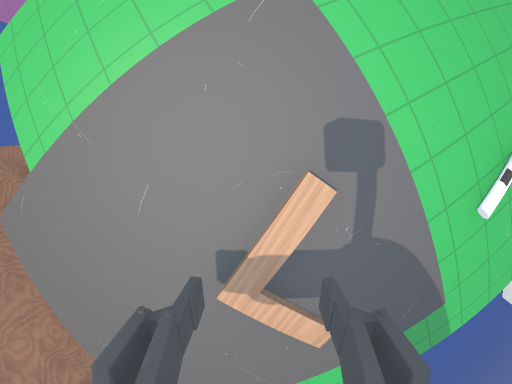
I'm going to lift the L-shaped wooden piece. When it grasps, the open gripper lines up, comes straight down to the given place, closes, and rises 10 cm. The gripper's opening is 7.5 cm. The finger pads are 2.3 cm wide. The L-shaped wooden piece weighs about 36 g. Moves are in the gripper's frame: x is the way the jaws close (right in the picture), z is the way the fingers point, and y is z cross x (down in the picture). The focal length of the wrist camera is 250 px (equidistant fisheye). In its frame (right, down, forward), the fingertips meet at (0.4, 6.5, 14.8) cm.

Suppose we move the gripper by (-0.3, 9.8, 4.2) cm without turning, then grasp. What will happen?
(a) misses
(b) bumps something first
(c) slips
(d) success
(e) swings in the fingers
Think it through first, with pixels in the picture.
Open fingertips: (219, 348) and (296, 349)
Their height above the table: 0.9 cm
Way in: clear.
Between the pads: nothing. They close 0.5 cm to the side of it.
Answer: a
